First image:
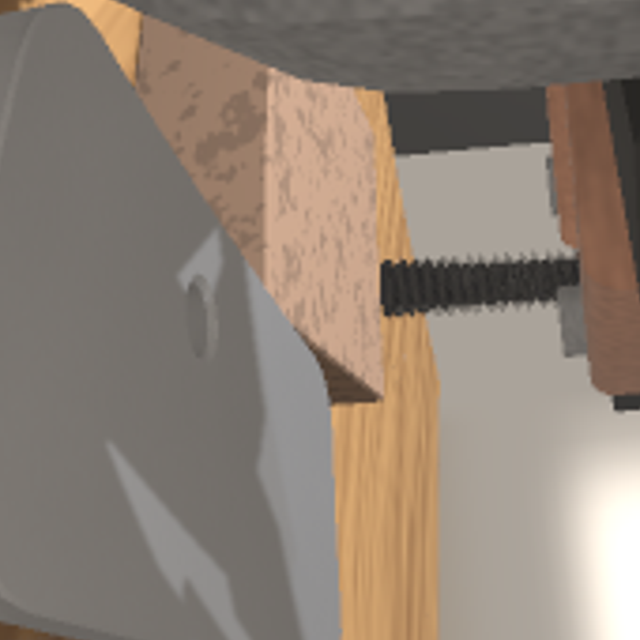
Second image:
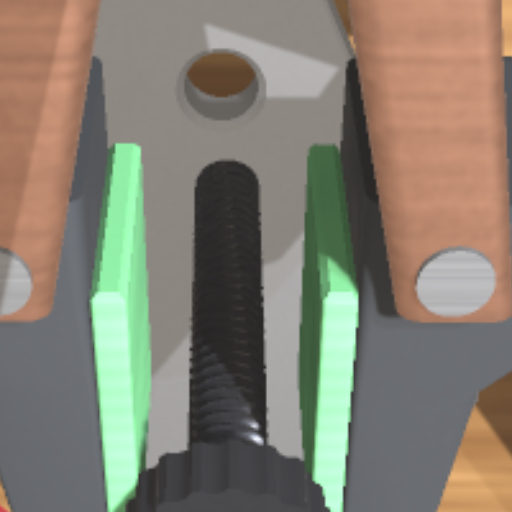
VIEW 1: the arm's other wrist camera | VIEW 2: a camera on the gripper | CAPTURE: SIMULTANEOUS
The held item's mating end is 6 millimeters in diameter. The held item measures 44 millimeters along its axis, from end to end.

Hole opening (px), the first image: (202, 319)
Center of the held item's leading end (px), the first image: (383, 289)
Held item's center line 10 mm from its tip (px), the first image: (483, 283)
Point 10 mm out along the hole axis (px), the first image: (294, 310)
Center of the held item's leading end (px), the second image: (227, 185)
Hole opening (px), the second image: (221, 91)
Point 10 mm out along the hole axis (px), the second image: (221, 142)
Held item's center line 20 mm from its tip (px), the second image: (227, 330)
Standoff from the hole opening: 19.4 mm
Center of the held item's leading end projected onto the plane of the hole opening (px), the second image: (227, 81)
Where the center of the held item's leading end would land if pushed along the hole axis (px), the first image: (200, 307)

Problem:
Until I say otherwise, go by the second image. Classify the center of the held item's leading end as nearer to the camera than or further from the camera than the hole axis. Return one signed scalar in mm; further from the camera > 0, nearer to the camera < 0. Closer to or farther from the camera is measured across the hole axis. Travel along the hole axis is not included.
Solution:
-1.1

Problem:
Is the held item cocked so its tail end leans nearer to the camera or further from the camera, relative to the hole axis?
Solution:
Further

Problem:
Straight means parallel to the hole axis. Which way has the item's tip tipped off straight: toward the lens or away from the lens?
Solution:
Toward the lens, by 3°.

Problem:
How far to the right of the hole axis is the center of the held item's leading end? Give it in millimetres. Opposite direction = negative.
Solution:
0.6

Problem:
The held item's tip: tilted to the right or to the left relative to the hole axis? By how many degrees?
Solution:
0 deg
